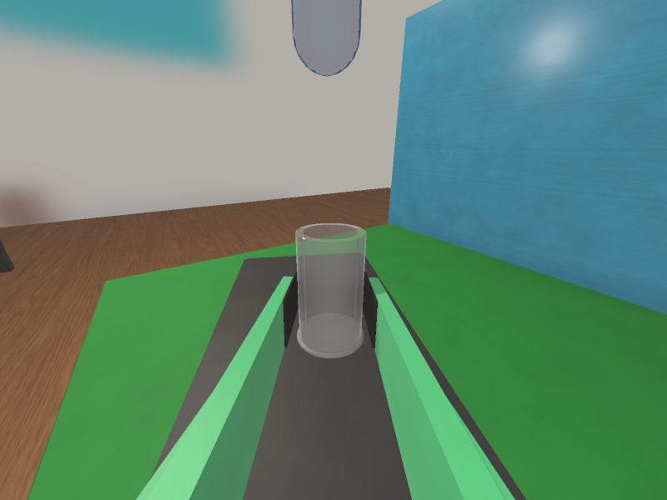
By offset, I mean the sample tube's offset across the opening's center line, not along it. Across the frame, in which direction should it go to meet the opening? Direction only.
right
